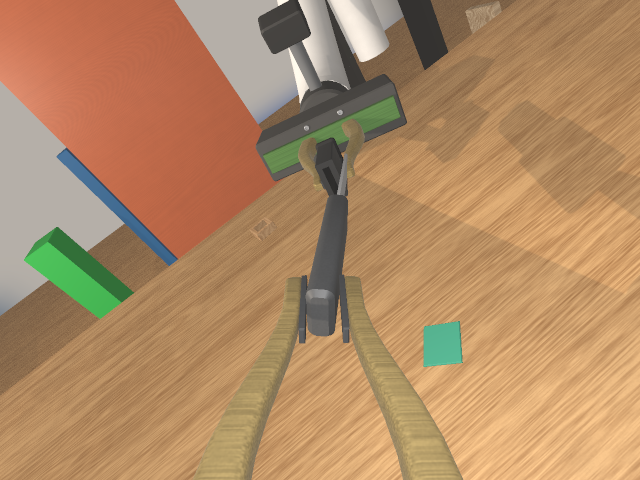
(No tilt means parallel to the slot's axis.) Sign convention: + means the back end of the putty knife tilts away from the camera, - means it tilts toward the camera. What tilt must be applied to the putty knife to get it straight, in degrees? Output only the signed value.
-3

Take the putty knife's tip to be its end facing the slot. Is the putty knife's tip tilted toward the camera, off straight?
Yes.

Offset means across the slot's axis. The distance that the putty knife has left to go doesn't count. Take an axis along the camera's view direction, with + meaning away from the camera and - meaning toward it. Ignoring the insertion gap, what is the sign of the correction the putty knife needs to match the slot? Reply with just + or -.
+

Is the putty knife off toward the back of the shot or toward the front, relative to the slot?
Toward the front

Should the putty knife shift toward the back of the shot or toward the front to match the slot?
Toward the back

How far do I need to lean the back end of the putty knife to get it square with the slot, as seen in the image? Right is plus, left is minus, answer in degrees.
5°

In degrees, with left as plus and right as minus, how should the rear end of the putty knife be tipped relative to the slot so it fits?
-5°

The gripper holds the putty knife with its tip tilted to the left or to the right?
The tip is tilted to the right.

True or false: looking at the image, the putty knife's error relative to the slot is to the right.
True

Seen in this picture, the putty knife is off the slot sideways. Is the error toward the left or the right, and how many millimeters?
Toward the right, 9.7 mm

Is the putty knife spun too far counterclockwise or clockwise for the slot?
Clockwise
